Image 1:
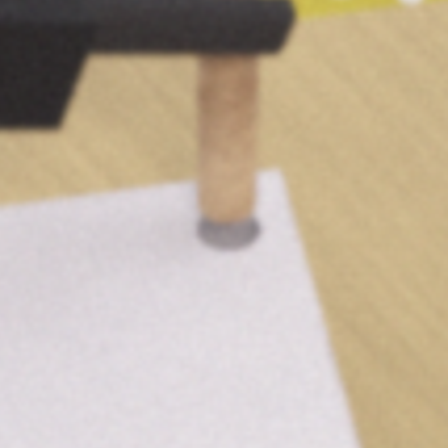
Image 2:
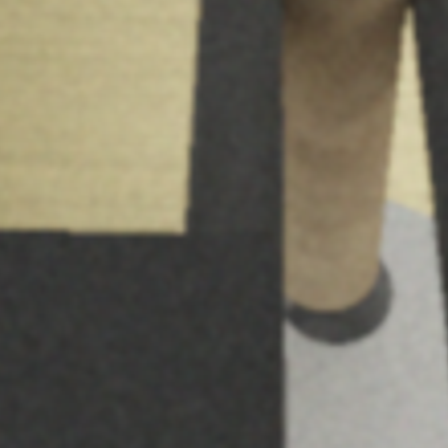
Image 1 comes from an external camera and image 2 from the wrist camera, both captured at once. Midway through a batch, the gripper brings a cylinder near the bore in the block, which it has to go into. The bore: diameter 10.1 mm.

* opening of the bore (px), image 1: (228, 229)
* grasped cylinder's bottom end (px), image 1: (227, 205)
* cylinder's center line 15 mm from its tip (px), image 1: (227, 129)
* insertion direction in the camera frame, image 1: [0.07, 0.61, 0.79]
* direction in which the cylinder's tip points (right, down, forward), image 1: [0.07, 0.61, 0.79]
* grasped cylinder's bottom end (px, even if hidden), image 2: (324, 262)
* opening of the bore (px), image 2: (335, 290)
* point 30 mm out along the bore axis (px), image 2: (351, 96)
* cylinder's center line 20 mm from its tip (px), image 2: (334, 134)
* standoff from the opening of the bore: 4.0 mm
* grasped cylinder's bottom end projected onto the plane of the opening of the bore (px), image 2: (322, 286)
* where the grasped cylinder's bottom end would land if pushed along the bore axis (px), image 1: (227, 224)
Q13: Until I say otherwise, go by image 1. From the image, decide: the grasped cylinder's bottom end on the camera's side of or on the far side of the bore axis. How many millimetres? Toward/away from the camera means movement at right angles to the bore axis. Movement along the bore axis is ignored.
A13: far side, 1.1 mm
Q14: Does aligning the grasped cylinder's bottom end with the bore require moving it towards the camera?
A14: yes
